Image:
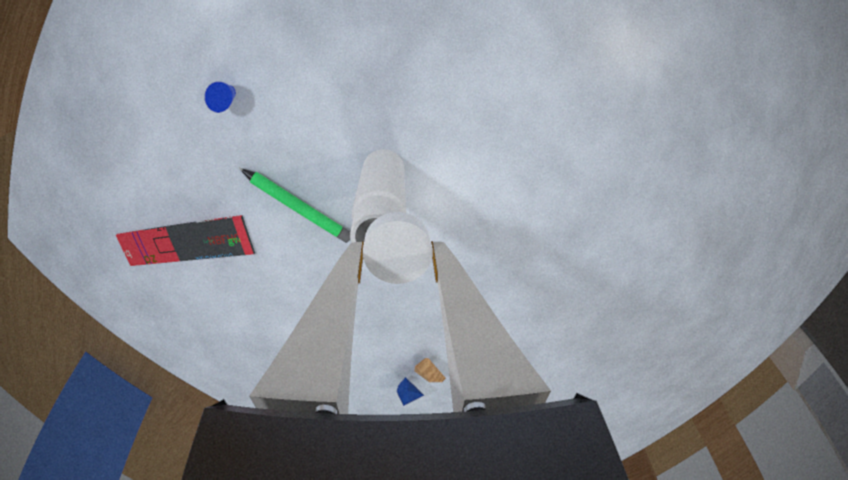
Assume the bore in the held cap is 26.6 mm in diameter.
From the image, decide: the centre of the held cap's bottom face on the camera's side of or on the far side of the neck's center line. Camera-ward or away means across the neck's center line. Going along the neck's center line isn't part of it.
camera's side

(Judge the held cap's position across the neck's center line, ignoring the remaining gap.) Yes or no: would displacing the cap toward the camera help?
No

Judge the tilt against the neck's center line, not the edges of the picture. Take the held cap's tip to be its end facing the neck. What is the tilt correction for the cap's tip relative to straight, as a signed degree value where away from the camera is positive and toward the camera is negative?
-8°

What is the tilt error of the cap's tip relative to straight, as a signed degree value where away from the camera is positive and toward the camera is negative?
+8°
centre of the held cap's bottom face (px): (397, 242)
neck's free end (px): (377, 237)
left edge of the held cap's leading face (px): (364, 241)
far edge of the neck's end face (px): (376, 258)
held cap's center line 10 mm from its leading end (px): (397, 252)
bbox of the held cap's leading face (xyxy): [364, 211, 430, 271]
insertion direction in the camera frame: [-0.07, -0.53, 0.85]
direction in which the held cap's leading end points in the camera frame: [-0.07, -0.41, 0.91]
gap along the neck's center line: 8.4 mm
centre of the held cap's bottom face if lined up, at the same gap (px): (376, 246)
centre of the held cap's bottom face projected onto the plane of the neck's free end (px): (397, 233)
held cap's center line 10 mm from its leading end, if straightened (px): (397, 255)
